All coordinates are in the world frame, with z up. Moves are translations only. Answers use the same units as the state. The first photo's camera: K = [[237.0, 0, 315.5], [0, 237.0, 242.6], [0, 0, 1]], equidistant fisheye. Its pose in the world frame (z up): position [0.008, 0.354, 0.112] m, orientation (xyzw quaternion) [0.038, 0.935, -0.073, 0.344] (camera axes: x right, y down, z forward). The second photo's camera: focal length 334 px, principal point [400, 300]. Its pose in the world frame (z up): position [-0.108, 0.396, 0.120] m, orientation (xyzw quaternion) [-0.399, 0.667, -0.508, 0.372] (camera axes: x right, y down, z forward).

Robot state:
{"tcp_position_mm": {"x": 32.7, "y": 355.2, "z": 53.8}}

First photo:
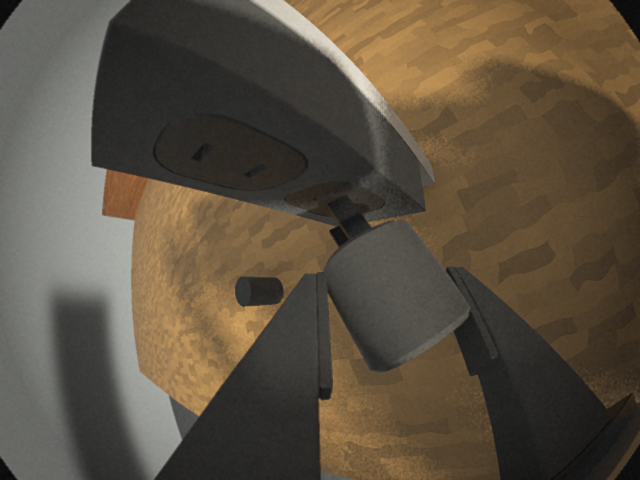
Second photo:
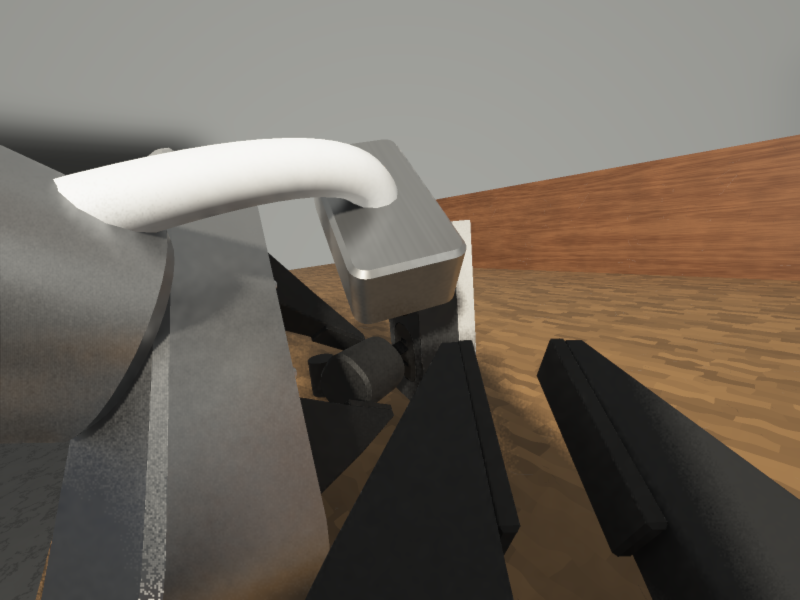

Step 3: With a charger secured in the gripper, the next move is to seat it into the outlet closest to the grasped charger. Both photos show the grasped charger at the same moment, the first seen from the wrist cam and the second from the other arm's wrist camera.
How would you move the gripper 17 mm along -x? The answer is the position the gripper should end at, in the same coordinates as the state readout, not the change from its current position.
{"x": 15.7, "y": 355.2, "z": 53.8}
